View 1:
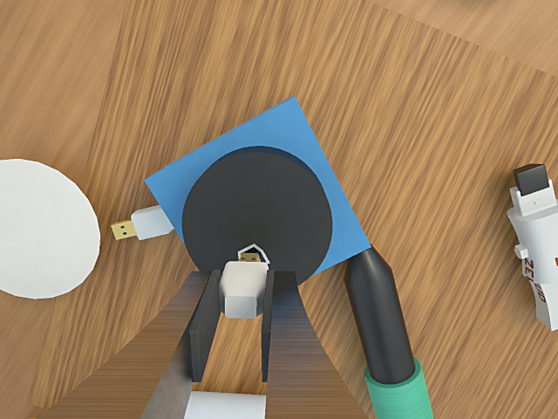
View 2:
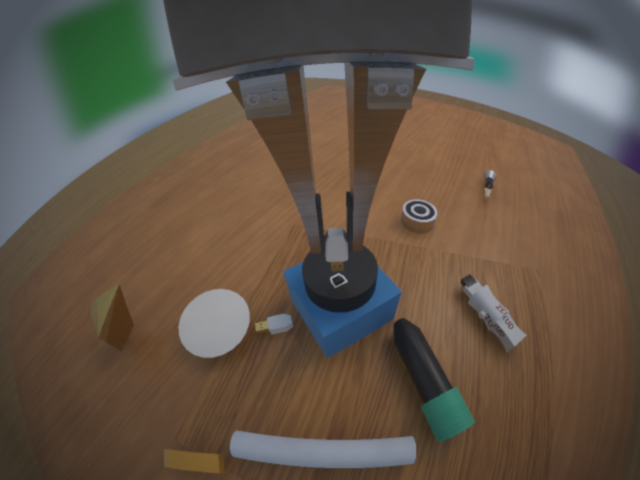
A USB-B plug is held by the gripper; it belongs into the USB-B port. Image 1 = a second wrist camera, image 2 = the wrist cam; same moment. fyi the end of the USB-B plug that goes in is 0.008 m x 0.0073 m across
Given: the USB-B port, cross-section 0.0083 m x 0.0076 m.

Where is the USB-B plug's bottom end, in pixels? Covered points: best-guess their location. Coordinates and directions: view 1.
(249, 262)
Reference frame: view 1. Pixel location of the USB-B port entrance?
(252, 258)
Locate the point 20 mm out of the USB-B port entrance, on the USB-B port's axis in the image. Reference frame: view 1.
(247, 280)
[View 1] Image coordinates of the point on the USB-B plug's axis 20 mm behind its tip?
(244, 286)
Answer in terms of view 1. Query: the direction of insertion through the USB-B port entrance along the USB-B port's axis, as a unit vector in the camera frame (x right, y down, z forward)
[0.01, -0.26, 0.96]
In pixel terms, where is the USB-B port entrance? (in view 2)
(338, 280)
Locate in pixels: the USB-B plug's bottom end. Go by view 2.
(337, 267)
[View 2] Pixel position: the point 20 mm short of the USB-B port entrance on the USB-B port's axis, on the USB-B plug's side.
(337, 262)
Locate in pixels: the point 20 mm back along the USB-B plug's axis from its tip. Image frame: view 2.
(336, 247)
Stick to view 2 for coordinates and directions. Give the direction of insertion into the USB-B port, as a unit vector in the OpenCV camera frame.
[0.08, 0.71, 0.70]
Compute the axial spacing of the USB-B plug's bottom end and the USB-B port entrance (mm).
11.1
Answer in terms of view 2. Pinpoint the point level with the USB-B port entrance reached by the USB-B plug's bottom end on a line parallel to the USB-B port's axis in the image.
(337, 277)
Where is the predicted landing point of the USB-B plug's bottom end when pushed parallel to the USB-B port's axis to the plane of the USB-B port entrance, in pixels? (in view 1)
(251, 251)
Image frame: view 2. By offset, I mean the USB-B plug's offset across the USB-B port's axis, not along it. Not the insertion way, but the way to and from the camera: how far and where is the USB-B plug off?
2.8 mm too far from the camera
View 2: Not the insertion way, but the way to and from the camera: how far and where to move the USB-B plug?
2.8 mm closer to the camera
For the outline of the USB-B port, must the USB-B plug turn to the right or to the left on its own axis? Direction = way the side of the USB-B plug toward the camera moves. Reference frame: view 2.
Right
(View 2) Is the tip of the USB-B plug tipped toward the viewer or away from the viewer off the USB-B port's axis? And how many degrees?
0 degrees
